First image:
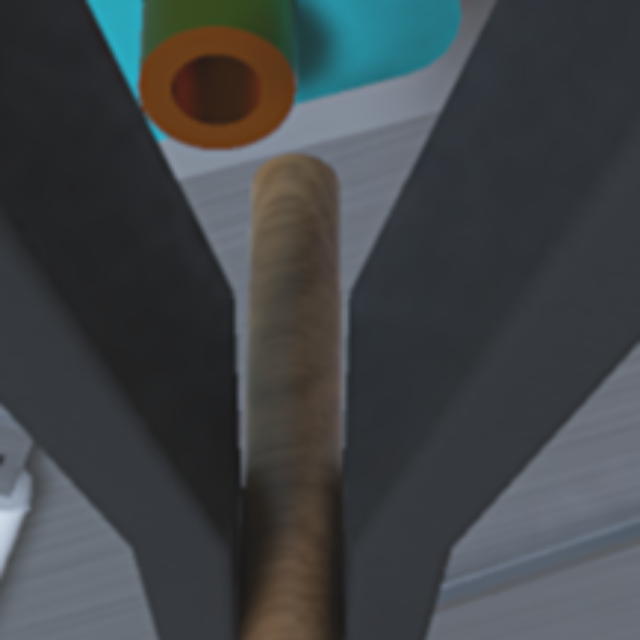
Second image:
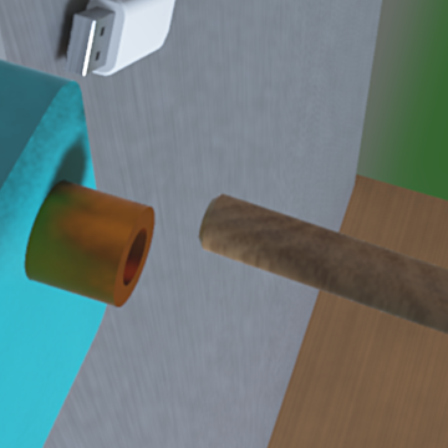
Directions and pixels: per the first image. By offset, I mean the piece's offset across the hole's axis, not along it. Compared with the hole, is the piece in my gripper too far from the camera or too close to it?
It's too far from the camera.
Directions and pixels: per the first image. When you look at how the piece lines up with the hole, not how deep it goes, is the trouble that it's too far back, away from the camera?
Yes
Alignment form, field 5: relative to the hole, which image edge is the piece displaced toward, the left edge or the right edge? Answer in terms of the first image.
Right edge
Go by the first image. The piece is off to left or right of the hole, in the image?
Right
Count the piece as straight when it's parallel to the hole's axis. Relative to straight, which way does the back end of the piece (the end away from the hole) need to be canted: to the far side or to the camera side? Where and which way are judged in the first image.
Far side
